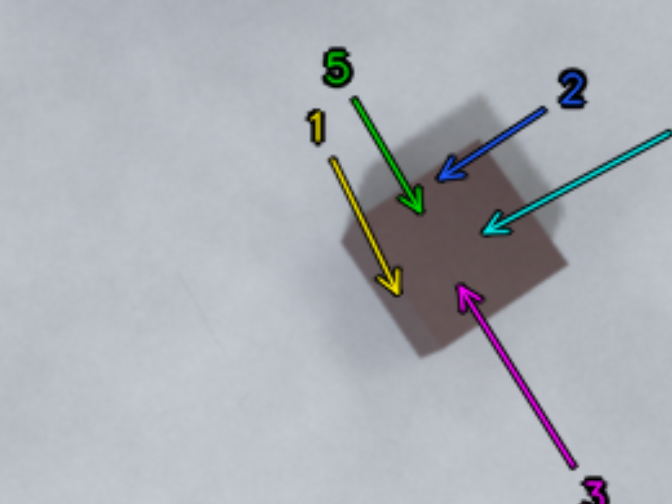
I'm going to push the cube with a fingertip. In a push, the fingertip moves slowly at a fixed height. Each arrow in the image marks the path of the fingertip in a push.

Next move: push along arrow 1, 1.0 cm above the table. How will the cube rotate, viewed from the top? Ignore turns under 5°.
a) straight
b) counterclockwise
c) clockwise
b
